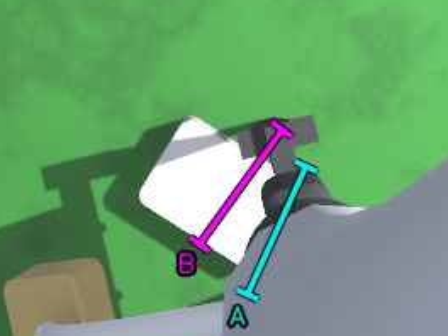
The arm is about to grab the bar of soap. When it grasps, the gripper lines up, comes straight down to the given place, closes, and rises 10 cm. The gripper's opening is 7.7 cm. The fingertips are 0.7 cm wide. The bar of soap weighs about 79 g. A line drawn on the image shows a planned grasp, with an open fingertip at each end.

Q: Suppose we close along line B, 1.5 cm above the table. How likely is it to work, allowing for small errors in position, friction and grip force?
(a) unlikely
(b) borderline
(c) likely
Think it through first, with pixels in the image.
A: Open fingertips: [199, 244] and [282, 129]
Way in: clear.
The fingers overlap it by 0.8 cm from their tips.
Width at the pads: 5.2 cm
Once gripped, the pads press on it head-on.
Weight: about 79 g
Center of mass: [223, 193], 0.5 cm horizontally from the middle of where it's gripped
The pads can hold that.
Answer: c
